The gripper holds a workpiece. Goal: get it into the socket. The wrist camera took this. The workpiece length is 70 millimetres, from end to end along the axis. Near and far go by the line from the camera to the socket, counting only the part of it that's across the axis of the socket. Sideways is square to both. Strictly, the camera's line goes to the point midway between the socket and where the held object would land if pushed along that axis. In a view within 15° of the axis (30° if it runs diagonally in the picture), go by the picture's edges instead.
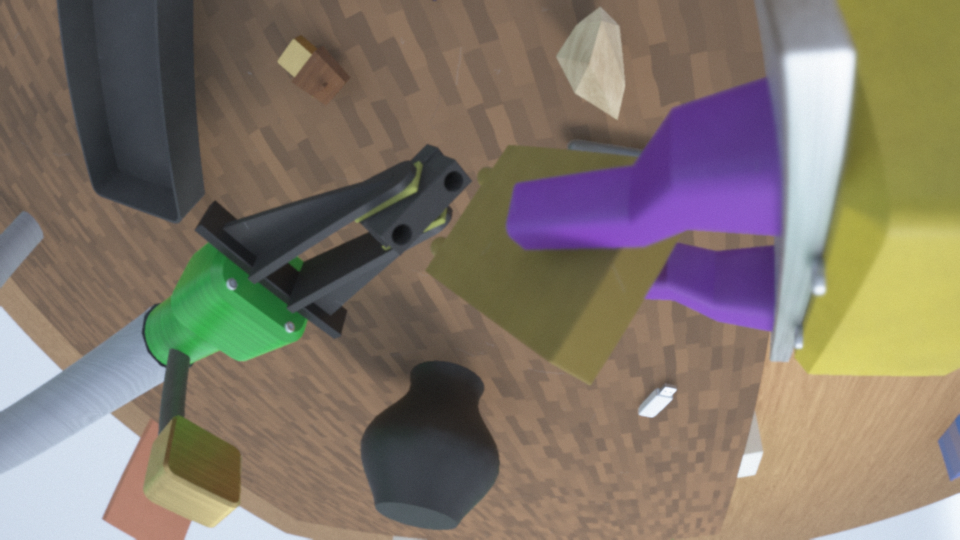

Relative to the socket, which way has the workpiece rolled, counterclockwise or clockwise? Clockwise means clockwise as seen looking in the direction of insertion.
Counterclockwise

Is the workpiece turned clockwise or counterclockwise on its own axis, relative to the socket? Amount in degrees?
11° counterclockwise

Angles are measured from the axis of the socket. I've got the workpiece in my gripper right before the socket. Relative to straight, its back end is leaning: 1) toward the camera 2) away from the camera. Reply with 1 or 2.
1

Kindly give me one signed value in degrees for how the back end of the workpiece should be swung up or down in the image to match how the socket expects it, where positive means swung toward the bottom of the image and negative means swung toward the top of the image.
+4°

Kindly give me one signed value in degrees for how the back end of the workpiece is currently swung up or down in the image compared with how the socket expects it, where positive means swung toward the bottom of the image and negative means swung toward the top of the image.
-4°
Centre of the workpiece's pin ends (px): [462, 211]
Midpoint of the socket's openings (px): [427, 207]
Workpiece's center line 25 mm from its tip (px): [505, 226]
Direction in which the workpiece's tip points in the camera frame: [-0.46, -0.26, 0.85]
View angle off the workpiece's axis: 27°
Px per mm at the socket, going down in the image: 3.0
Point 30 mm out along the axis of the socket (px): [472, 234]
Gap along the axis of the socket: 20.8 mm
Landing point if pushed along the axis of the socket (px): [432, 195]
